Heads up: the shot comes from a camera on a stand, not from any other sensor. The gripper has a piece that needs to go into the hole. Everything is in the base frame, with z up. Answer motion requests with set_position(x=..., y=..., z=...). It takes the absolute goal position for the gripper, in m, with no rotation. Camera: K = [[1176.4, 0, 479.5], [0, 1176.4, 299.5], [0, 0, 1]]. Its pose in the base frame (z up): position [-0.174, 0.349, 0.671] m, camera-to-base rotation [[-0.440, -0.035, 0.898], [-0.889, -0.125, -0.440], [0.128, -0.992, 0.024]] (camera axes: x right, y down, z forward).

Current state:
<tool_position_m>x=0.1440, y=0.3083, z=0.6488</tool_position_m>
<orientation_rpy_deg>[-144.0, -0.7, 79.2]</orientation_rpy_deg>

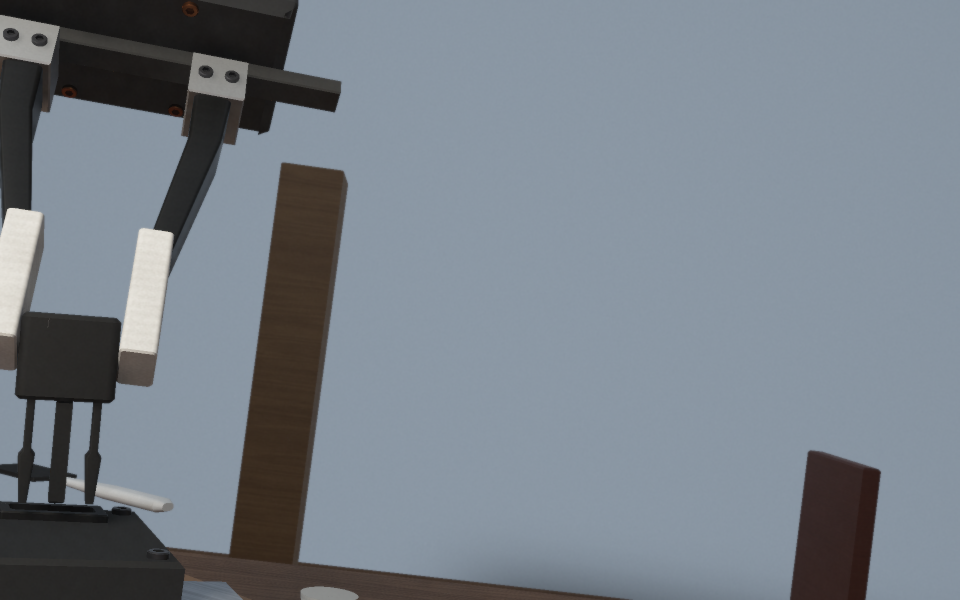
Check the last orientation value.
[-144.0, -0.7, 79.2]
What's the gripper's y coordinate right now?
0.3083 m
